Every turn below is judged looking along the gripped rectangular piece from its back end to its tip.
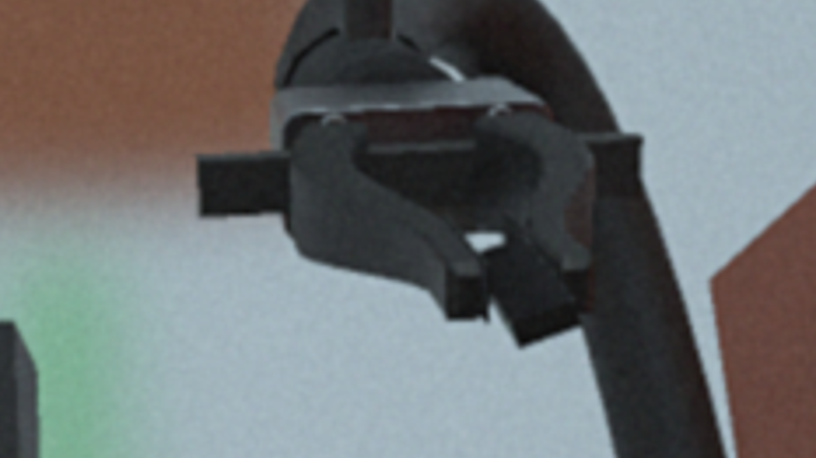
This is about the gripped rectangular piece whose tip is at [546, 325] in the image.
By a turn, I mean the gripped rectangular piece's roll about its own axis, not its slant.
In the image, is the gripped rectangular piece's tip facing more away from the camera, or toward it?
toward

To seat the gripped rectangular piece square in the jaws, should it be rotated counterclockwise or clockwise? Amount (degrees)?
counterclockwise, 18°

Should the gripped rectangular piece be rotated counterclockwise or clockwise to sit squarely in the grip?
counterclockwise
